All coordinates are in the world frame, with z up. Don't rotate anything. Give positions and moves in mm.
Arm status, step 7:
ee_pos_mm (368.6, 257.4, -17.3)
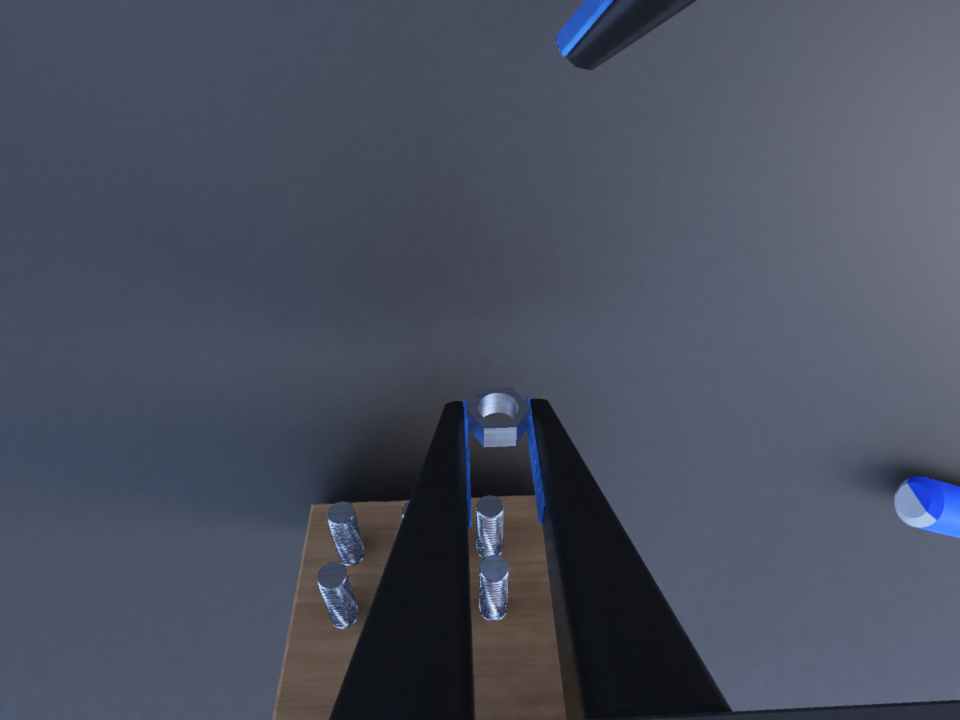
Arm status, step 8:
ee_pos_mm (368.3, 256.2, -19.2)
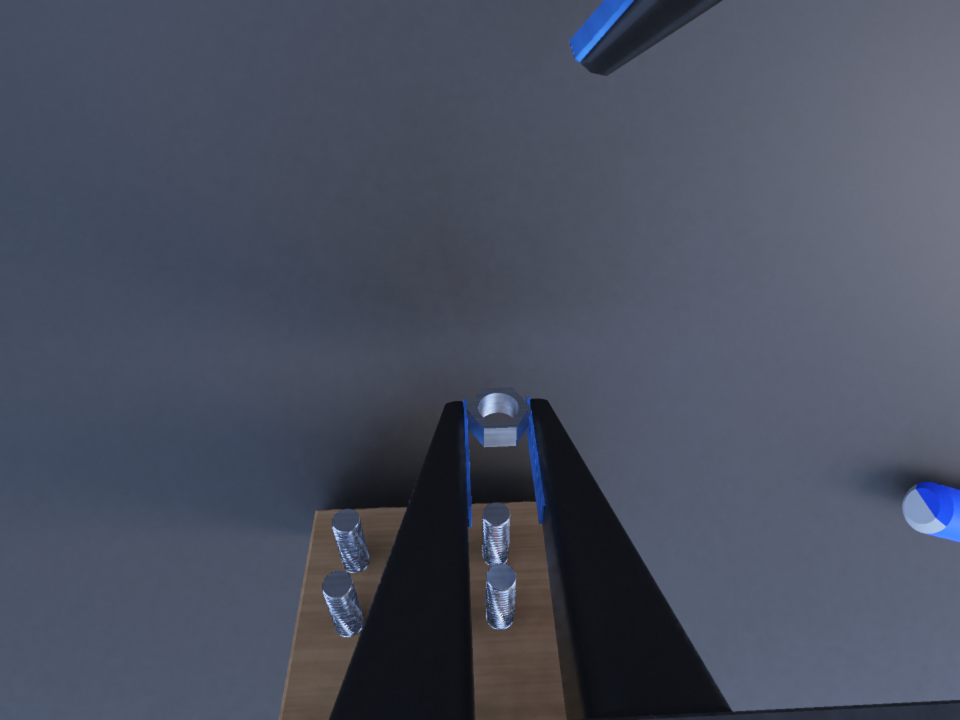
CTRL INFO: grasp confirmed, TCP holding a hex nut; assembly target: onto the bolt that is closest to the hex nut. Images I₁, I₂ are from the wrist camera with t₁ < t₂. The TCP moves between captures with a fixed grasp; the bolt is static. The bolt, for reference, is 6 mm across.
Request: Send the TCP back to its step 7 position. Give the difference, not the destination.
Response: (0.3, 1.2, 1.9)
